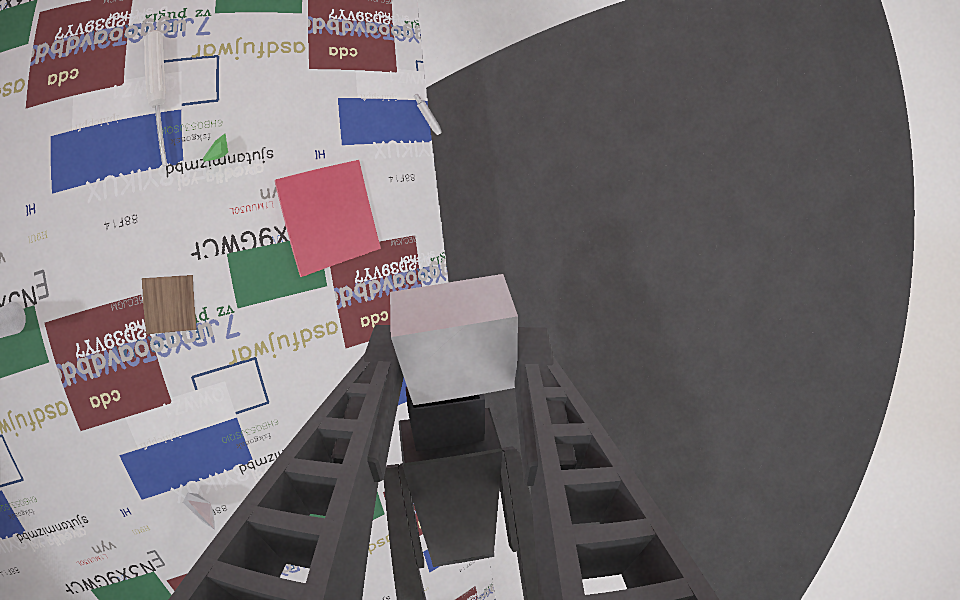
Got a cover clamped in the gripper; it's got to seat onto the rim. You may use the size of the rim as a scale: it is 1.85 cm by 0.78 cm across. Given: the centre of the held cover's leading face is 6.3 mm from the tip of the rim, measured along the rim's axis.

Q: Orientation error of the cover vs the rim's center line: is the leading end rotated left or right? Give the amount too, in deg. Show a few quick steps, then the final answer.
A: Leading end at (461, 375)
20 mm back along its center line: (451, 313)
If it were straight, that would be at (458, 304)
The difference has a component of 7.2 px left
At about 5.09 px/mm, that's 7.2 / 5.09 = 1.4 mm
Its tail end leans asin(1.4 / 20) = 4° that way, so its leading end points right
Final answer: right, 4°
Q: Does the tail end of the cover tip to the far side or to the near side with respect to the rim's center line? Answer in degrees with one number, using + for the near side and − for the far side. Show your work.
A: Leading end at (461, 375)
20 mm back along its center line: (451, 313)
If it were straight, that would be at (458, 304)
The difference has a component of 8.1 px to the near side
At about 2.98 px/mm, that's 8.1 / 2.98 = 2.7 mm
Its tail end leans asin(2.7 / 20) = 8° that way, so its leading end points to the far side
Final answer: +8
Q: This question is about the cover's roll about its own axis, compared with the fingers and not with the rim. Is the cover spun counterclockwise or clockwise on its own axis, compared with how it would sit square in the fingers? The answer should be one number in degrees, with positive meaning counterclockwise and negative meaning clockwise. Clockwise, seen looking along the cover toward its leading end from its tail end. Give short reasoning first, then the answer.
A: Across its leading end, its midline runs from (411, 383) to (510, 366)
Square in the fingers, that would run from (412, 376) to (511, 373)
So it's rolled about 10° counterclockwise
Final answer: +10
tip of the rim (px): (444, 393)
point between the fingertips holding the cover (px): (460, 338)
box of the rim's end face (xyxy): [405, 376, 485, 410]
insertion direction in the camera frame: [0.00, 0.82, 0.57]
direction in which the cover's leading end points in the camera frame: [0.06, 0.73, 0.68]
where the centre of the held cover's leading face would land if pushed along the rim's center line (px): (462, 393)
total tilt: 9°
